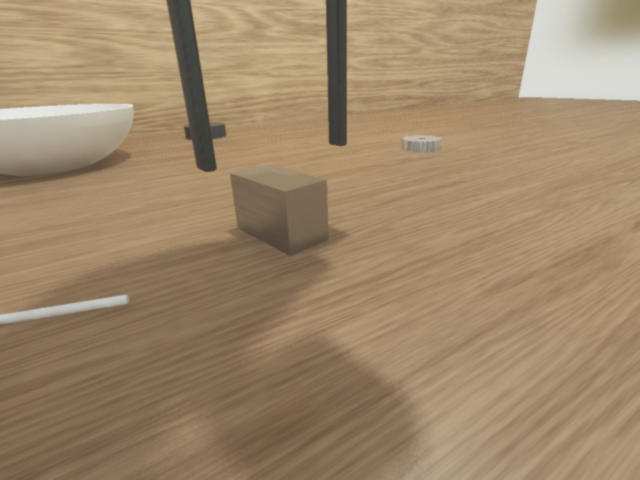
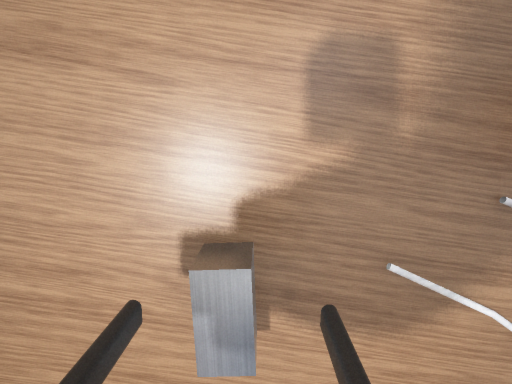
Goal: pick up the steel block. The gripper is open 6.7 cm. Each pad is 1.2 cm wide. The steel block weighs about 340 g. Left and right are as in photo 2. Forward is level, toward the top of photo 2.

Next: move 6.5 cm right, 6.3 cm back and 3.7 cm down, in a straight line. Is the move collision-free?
No

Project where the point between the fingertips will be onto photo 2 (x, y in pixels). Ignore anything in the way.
(360, 383)
